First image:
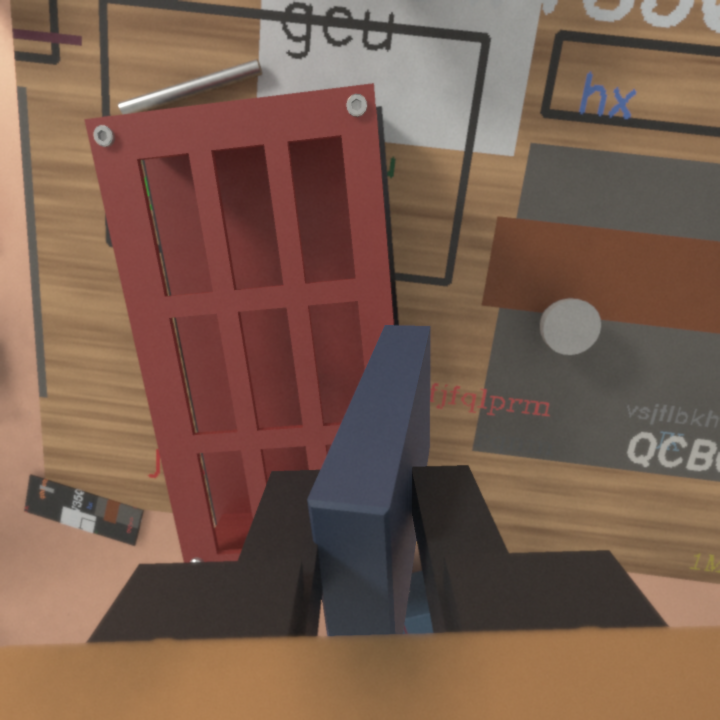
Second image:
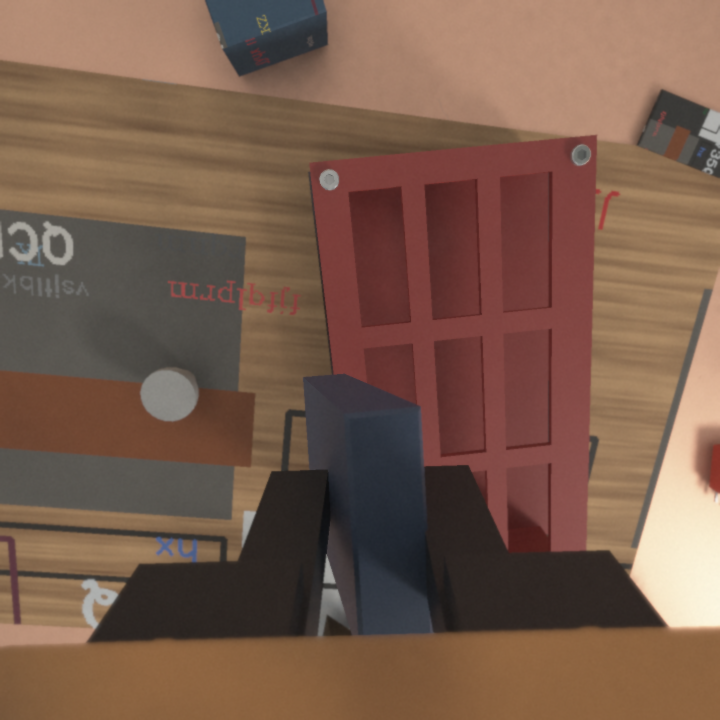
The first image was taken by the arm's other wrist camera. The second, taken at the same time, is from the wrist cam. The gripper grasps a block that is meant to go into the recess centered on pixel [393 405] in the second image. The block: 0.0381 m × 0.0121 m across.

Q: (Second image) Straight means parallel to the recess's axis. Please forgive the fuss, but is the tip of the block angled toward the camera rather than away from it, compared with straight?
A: No
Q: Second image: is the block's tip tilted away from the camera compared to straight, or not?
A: yes
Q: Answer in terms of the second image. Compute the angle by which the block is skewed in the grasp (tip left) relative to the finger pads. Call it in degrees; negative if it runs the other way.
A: 12.6
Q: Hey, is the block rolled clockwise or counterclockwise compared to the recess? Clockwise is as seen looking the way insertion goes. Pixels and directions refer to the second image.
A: clockwise
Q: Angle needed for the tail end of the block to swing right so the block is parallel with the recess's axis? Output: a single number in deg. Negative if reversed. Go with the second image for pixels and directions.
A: -10.8
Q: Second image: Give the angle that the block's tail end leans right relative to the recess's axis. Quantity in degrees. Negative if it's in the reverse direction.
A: 10.8
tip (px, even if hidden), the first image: (408, 387)
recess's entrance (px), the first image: (339, 365)
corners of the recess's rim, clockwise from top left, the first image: (307, 305), (357, 300), (369, 422), (323, 426)
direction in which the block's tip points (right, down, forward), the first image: [0.21, -0.44, 0.87]
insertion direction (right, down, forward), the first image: [0.05, -0.26, 0.96]
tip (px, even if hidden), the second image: (327, 440)
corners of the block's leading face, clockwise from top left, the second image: (305, 379), (341, 376), (349, 499), (313, 504)
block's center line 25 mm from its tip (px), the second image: (342, 462)
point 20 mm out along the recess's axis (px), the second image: (400, 428)
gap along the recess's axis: 25 mm
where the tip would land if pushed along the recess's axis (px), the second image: (329, 410)
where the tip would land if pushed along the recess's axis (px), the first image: (405, 363)
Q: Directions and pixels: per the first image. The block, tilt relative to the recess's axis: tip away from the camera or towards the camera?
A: towards
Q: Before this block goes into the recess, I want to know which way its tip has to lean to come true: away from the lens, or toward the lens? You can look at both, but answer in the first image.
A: Away from the lens
